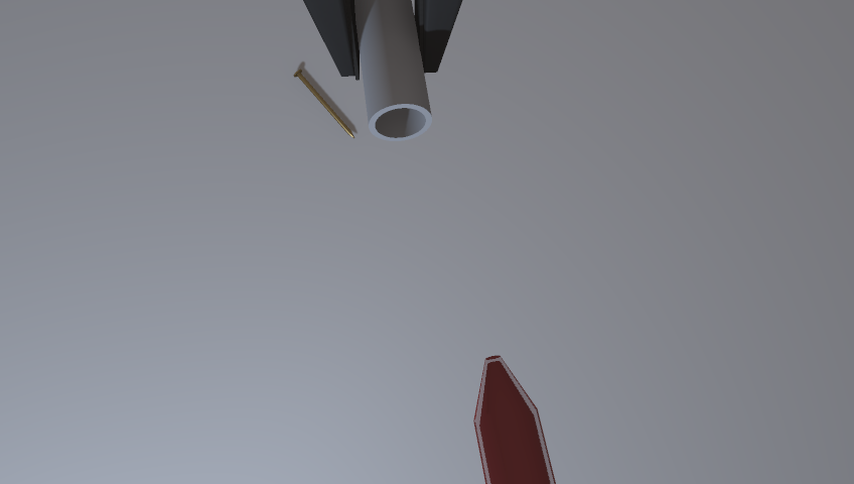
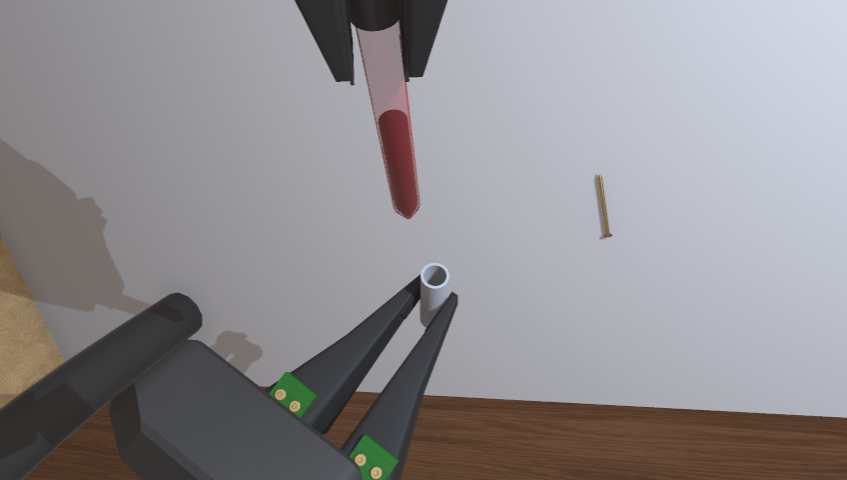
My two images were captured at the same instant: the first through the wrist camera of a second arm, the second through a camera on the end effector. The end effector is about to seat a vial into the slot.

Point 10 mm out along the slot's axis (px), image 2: (435, 264)
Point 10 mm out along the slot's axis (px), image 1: (407, 167)
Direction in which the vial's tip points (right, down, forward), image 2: [0.05, 0.46, 0.89]

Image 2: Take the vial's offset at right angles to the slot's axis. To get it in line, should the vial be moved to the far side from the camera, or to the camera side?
To the far side from the camera, 1 mm.

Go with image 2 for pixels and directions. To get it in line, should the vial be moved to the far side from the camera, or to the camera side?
To the far side from the camera, 1 mm.
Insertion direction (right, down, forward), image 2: [-0.01, 0.52, 0.85]
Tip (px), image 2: (408, 216)
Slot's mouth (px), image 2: (435, 275)
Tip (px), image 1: (492, 357)
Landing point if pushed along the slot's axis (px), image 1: (443, 96)
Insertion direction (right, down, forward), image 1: [-0.14, -0.93, 0.35]
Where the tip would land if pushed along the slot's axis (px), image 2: (409, 277)
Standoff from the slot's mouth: 48 mm

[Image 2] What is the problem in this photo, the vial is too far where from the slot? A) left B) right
A
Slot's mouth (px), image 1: (400, 123)
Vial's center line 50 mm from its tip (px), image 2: (393, 123)
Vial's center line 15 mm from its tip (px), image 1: (515, 463)
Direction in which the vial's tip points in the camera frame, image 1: [-0.16, -0.89, 0.43]

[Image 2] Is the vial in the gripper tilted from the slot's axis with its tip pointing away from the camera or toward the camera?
Away

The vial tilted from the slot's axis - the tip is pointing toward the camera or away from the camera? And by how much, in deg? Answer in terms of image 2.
Away, 4°

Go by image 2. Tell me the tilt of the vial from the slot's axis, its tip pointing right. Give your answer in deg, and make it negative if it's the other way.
4

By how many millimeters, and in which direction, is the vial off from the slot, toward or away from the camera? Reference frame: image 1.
6 mm toward the camera
